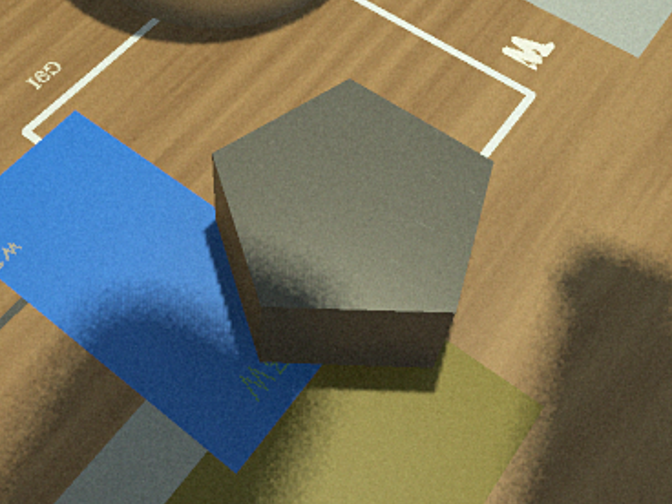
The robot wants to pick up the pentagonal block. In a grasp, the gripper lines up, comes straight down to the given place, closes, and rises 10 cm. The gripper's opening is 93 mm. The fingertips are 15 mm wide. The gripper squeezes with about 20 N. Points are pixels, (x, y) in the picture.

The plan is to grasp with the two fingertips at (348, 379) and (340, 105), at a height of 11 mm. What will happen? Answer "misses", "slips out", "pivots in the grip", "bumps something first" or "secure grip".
secure grip
